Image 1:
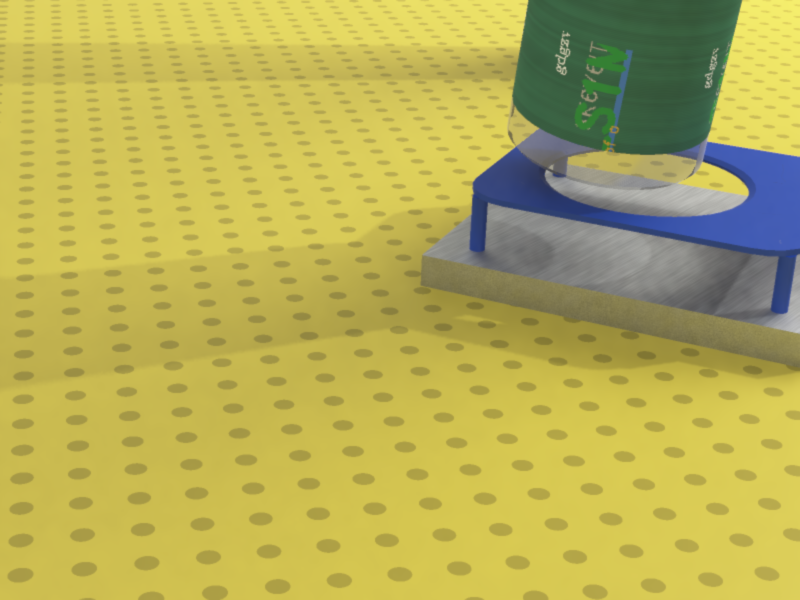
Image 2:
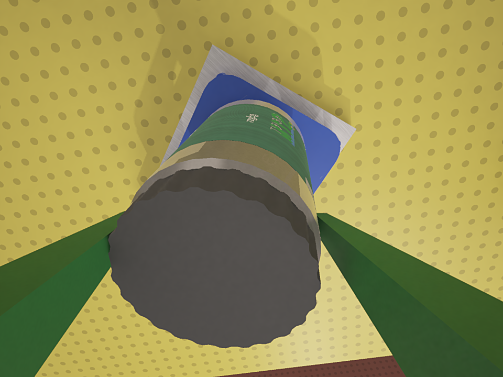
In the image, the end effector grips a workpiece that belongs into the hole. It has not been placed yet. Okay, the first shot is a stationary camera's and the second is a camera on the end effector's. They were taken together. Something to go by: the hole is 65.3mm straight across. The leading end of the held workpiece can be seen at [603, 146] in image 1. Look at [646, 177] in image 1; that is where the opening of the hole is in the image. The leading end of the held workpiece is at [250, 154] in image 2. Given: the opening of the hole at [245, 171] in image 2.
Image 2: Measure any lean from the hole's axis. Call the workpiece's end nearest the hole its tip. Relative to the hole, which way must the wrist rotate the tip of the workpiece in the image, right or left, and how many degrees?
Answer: Left, 8 degrees
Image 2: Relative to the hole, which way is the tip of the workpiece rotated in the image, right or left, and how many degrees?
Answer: Right, 8 degrees
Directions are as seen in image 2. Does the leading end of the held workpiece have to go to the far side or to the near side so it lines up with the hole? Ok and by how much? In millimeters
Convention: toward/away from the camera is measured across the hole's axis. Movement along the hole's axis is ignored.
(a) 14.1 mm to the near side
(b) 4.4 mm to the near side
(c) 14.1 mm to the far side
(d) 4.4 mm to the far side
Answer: c
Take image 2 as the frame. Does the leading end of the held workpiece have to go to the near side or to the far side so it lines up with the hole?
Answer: far side
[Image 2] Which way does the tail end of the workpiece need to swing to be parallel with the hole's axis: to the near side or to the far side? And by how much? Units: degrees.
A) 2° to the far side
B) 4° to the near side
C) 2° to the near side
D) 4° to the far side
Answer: B
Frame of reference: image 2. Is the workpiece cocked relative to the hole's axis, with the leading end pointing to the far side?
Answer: no
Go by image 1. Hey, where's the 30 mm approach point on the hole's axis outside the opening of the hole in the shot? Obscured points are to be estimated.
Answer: [656, 87]
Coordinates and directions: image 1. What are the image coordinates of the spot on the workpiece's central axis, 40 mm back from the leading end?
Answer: [627, 29]
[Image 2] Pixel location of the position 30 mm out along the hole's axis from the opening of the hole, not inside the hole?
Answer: [244, 191]
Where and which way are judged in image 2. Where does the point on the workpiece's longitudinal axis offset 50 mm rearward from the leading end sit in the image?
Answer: [237, 196]
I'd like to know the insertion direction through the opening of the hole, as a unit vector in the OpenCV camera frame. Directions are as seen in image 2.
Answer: [-0.02, -0.41, 0.91]
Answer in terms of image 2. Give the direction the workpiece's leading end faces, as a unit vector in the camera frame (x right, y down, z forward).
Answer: [0.11, -0.47, 0.88]
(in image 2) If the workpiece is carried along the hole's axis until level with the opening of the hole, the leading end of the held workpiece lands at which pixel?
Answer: [250, 149]
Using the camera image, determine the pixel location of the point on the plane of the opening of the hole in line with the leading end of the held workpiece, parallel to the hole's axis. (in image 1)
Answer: [600, 173]
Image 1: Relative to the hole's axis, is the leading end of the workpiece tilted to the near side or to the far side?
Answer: far side
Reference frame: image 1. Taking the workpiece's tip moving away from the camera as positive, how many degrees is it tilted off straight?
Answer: 6°
